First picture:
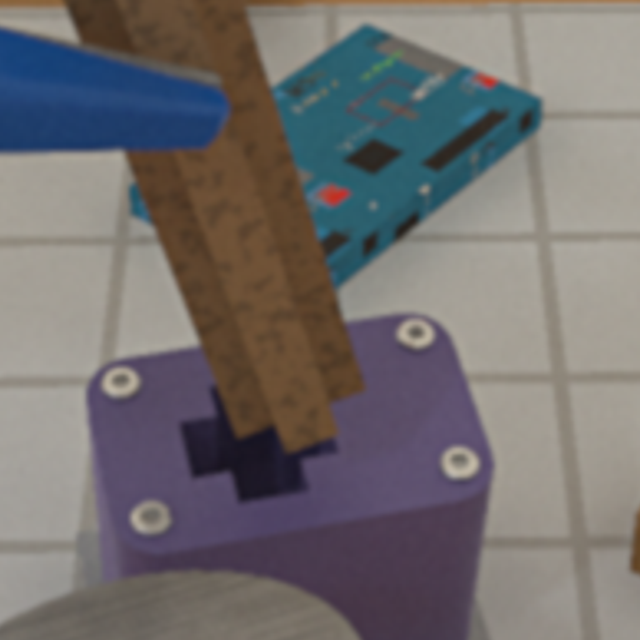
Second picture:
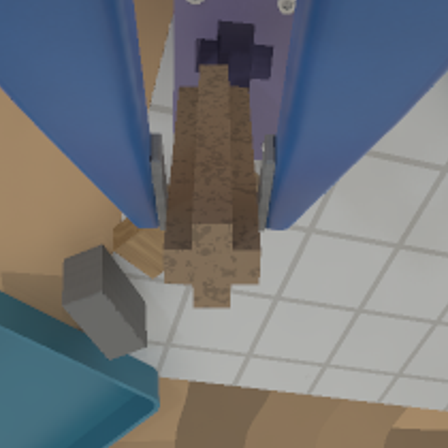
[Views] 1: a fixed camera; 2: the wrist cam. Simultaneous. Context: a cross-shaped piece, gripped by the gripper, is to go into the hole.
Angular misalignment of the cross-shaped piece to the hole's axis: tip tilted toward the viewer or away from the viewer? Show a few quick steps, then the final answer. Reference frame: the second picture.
Tip at [213, 100]
50 mm back along its center line: [212, 182]
If it were straight, that would be at [193, 223]
The difference has a component of 39.6 px toward the viewer
At about 3.38 px/mm, that's 39.6 / 3.38 = 11.7 mm
Its back end leans asin(11.7 / 50) = 14° that way, so its tip points away from the viewer
Final answer: away

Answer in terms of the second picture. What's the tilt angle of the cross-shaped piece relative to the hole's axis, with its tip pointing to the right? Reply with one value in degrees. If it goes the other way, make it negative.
-3

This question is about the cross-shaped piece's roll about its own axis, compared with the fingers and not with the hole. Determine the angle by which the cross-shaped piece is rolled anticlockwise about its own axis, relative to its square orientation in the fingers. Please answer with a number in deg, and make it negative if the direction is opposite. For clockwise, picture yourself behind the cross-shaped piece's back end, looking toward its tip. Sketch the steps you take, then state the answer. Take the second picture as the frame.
Across its tip, its midline runs from [179, 100] to [248, 101]
Square in the fingers, that would run from [179, 100] to [248, 101]
So it's rolled about 0°
Final answer: 0

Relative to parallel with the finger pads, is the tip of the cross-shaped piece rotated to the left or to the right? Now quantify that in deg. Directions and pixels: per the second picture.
0°

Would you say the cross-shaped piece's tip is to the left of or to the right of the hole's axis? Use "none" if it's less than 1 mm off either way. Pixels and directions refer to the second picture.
left

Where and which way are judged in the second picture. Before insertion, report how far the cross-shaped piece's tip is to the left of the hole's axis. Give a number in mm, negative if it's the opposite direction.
3.6

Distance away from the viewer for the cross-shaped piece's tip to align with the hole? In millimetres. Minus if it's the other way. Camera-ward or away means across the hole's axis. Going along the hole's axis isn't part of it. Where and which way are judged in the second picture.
-4.6

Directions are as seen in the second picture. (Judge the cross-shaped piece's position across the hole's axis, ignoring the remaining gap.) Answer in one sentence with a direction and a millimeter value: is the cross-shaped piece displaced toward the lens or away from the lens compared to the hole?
It is displaced 4.6 mm away from the lens.

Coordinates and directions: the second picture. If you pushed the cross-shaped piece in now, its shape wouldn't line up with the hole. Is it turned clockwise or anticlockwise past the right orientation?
It's turned anticlockwise past it.

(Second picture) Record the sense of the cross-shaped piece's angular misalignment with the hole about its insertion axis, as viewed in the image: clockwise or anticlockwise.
anticlockwise
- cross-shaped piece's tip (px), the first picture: [295, 394]
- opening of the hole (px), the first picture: [258, 437]
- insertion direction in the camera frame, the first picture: [-0.03, 0.62, 0.78]
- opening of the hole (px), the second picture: [233, 59]
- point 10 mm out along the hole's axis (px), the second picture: [230, 80]
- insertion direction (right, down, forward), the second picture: [0.09, -0.81, 0.58]
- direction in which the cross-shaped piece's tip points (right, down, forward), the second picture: [0.00, -0.66, 0.75]
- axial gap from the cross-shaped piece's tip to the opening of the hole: 13.8 mm
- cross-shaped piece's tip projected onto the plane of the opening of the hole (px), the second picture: [218, 72]
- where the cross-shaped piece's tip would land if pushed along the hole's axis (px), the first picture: [293, 454]
